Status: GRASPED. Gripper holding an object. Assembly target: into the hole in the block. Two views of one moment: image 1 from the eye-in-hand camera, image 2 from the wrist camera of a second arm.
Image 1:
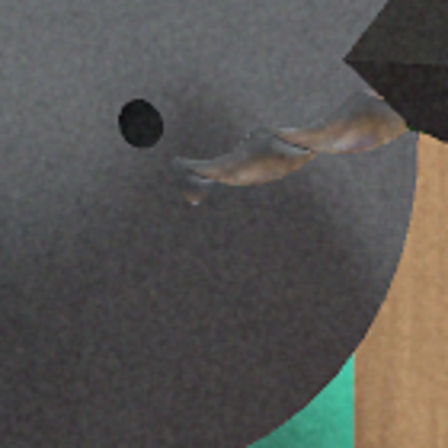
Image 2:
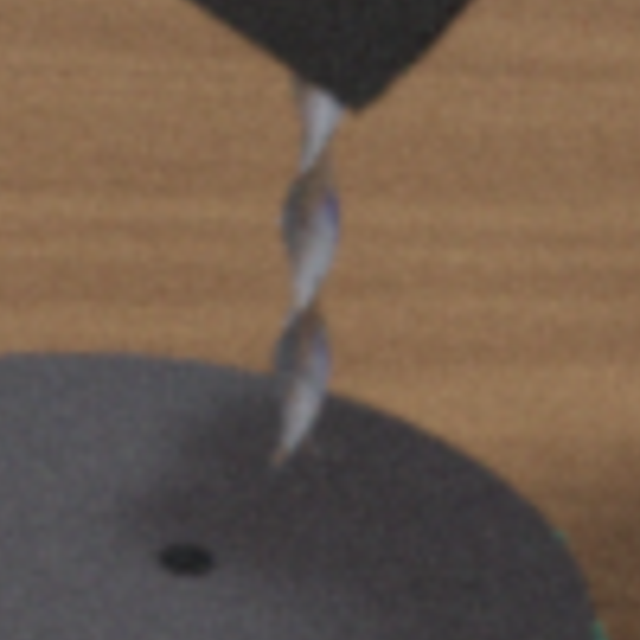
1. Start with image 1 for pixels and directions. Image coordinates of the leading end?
[185, 181]
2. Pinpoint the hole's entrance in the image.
[141, 124]
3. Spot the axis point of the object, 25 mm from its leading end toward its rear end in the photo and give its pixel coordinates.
[374, 116]
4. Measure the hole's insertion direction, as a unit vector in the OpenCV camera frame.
[-0.66, 0.32, 0.68]
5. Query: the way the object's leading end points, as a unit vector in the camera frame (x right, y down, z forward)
[-0.72, 0.31, 0.62]
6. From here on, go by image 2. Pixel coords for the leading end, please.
[294, 461]
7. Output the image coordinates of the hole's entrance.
[186, 560]
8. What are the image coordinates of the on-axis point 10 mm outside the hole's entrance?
[193, 458]
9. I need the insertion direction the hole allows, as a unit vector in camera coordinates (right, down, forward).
[-0.07, 0.88, 0.48]
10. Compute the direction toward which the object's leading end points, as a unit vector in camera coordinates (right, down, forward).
[-0.05, 0.91, 0.40]
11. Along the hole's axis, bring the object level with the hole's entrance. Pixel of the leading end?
[284, 566]
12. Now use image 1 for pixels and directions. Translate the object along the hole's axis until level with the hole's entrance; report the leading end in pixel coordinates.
[127, 204]
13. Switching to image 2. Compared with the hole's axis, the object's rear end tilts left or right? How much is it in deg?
left, 1°
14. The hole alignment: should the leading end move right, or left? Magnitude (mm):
left, 8.4 mm
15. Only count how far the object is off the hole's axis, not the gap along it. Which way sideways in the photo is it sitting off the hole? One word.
right
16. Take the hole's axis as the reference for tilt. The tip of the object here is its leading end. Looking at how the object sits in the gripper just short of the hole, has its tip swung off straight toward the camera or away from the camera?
Its tip has swung 5° toward the camera.
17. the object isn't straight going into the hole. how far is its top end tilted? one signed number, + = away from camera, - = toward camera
+5°
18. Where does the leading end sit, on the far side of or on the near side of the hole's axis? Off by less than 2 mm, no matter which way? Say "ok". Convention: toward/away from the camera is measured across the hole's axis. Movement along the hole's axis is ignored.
ok
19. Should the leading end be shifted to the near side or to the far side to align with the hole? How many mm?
near side, 0.3 mm
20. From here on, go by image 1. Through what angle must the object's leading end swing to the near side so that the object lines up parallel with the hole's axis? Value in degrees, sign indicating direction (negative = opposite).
-5
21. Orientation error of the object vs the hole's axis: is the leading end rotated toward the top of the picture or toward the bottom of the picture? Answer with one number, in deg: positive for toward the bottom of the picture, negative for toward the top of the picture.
-2
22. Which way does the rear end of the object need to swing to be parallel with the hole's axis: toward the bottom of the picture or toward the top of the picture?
up
